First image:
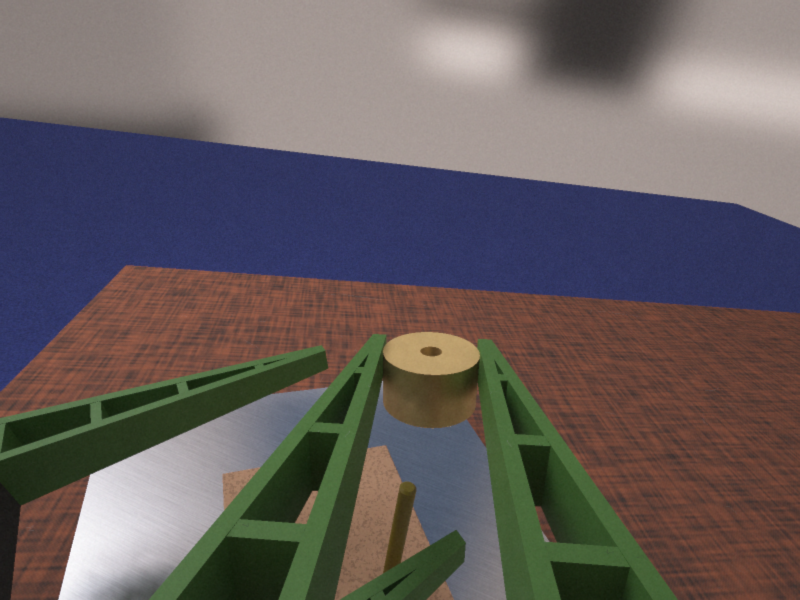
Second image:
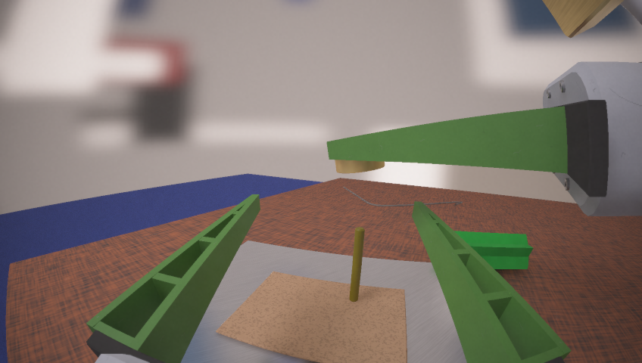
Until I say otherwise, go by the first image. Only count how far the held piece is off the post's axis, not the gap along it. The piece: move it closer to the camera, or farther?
Closer
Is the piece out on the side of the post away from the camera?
Yes
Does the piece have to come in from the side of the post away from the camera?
Yes
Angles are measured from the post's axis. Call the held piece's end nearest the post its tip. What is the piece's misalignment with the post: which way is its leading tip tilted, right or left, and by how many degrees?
Right, 8 degrees
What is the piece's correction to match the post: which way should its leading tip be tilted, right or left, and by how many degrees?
Left, 8 degrees
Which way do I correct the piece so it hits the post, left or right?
left
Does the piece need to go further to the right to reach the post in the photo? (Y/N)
N
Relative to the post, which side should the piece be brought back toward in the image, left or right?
Left
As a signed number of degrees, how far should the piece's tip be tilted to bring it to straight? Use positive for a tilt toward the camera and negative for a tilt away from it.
-6°
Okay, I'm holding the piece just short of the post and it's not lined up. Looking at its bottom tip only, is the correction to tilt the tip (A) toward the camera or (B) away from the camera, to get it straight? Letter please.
B
